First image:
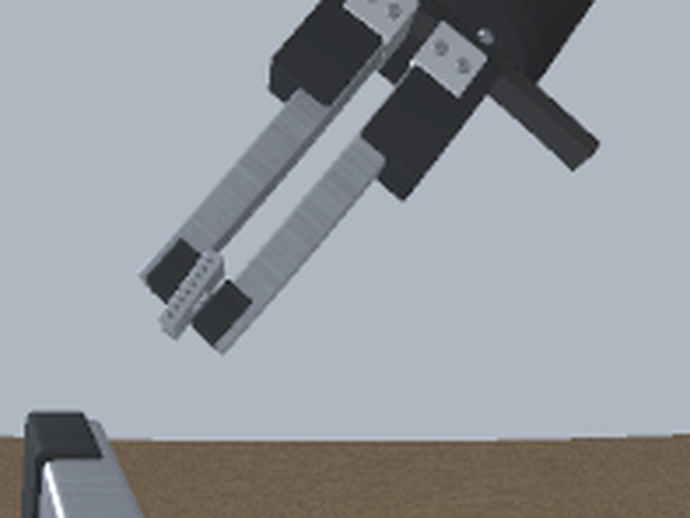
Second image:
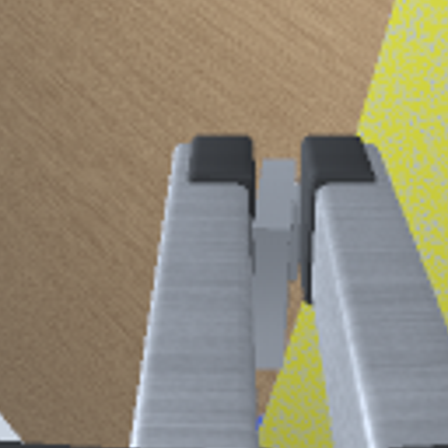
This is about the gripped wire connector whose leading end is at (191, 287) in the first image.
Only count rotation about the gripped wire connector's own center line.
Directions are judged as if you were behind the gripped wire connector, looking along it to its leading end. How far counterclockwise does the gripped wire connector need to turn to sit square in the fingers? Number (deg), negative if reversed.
6
